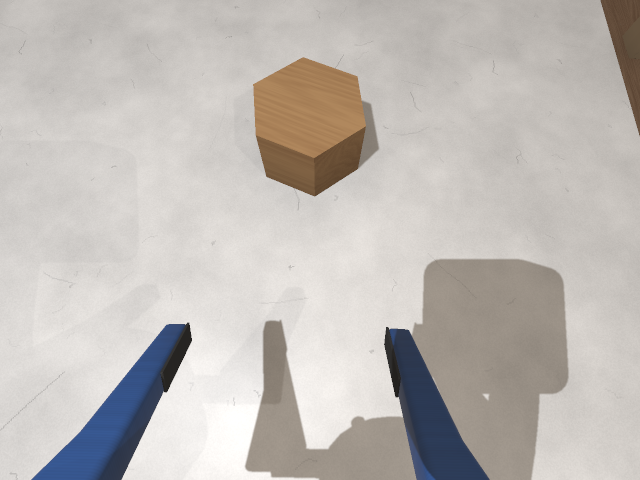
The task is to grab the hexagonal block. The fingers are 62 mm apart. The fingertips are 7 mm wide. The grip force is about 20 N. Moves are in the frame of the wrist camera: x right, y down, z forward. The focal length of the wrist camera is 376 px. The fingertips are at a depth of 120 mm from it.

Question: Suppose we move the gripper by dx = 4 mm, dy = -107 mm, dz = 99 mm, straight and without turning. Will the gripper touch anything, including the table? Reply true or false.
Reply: true
